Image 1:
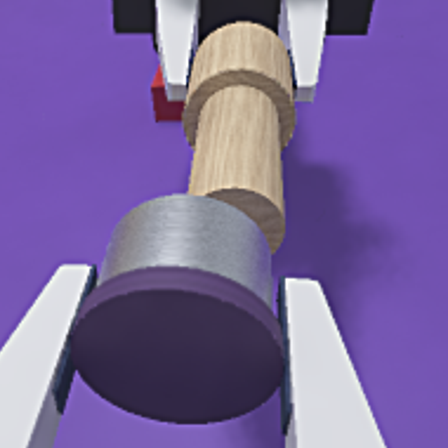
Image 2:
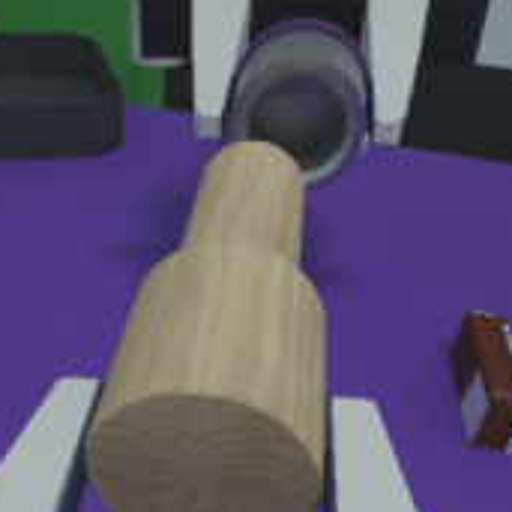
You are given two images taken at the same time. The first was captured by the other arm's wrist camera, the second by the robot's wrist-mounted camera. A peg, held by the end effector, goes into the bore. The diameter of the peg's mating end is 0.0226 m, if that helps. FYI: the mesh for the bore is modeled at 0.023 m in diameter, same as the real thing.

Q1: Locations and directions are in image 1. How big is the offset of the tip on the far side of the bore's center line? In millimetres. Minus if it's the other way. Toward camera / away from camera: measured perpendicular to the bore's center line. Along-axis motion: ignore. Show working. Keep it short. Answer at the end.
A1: Image 1: tip at (233, 230), bore at (188, 261)
Image 2: tip at (251, 191), bore at (296, 129)
Let g be the gap along the axis, d the offset away from image 1's camera, and s the offset to the right in image 1
s ≈ 8.7 mm
In image 1 it looks 8.3 mm out along the axis: 0.67 g - 0.74 d + 0.04 s = 8.3
In image 2 it looks 12.9 mm out along the axis: 0.37 g + 0.93 d + 0.03 s = 12.9
Solving: g = 18.7 mm, d = 6.2 mm
Final answer: +6.2
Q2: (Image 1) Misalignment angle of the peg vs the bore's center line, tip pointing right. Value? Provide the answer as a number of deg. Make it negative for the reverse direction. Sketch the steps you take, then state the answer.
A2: Tip at (233, 230)
50 mm back along its center line: (238, 122)
If it were straight, that would be at (238, 122)
The difference has a component of 0.0 px left
At about 3.51 px/mm, that's 0.0 / 3.51 = 0.0 mm
Its back end leans asin(0.0 / 50) = 0° that way
Final answer: 0
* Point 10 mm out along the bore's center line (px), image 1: (192, 229)
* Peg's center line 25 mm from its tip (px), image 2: (240, 250)
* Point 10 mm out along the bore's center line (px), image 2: (294, 147)
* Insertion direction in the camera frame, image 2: [0.17, -0.66, 0.73]
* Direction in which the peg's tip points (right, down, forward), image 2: [0.17, -0.66, 0.73]
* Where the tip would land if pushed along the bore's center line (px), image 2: (257, 155)
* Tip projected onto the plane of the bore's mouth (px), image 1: (230, 288)
